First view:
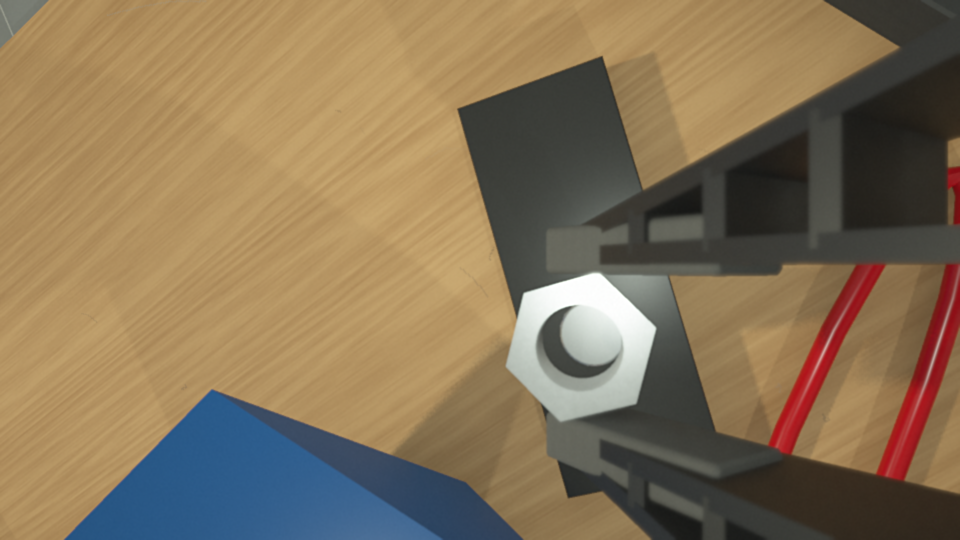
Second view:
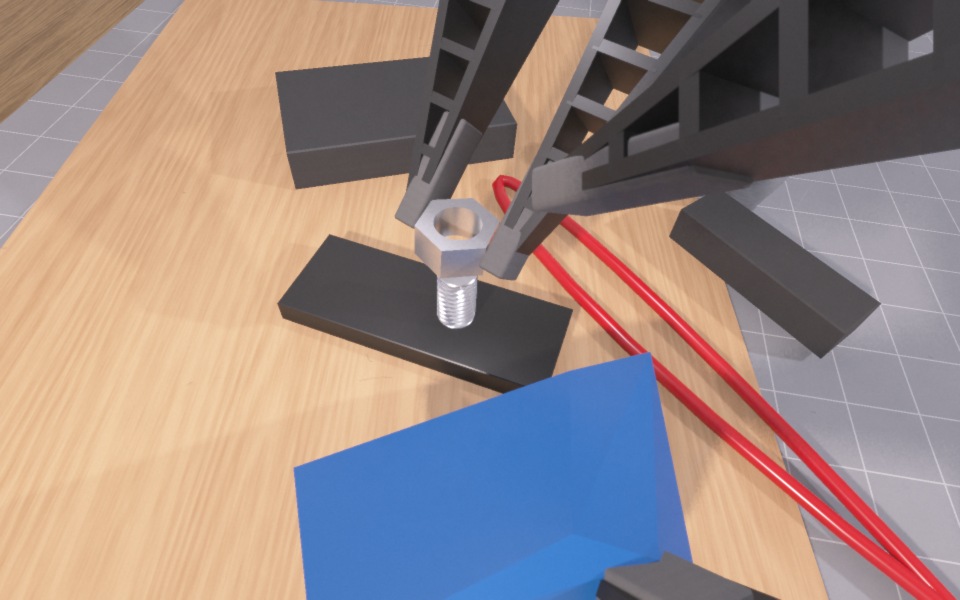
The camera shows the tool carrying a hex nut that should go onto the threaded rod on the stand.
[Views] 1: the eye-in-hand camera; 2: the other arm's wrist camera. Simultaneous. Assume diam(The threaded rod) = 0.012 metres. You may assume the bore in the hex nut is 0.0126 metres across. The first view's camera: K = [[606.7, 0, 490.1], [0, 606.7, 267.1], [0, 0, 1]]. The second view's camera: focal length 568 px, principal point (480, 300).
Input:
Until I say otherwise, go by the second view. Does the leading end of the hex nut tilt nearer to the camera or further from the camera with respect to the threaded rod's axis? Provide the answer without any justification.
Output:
nearer

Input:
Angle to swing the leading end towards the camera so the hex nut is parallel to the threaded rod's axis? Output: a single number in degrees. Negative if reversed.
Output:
-2

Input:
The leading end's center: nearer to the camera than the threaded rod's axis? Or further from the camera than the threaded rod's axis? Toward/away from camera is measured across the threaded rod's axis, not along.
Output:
nearer

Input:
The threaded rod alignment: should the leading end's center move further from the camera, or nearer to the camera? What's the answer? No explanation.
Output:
further

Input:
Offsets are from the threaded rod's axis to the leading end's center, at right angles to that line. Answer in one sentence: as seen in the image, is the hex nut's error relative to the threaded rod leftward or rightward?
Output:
Its error is leftward.

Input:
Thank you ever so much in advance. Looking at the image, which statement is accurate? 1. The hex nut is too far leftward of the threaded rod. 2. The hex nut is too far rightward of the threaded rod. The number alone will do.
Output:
1
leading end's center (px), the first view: (581, 339)
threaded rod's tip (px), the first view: (593, 333)
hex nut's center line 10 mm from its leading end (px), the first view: (579, 347)
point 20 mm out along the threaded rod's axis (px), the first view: (584, 348)
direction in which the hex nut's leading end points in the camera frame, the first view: [0.18, 0.00, 0.98]
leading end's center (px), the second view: (455, 251)
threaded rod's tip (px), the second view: (457, 270)
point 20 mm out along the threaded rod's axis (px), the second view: (459, 219)
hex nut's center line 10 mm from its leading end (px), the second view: (457, 223)
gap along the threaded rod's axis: 9.0 mm
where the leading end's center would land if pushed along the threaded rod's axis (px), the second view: (455, 273)
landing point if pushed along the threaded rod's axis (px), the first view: (585, 333)

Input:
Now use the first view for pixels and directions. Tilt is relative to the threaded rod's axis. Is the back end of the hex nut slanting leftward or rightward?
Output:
It slants rightward.
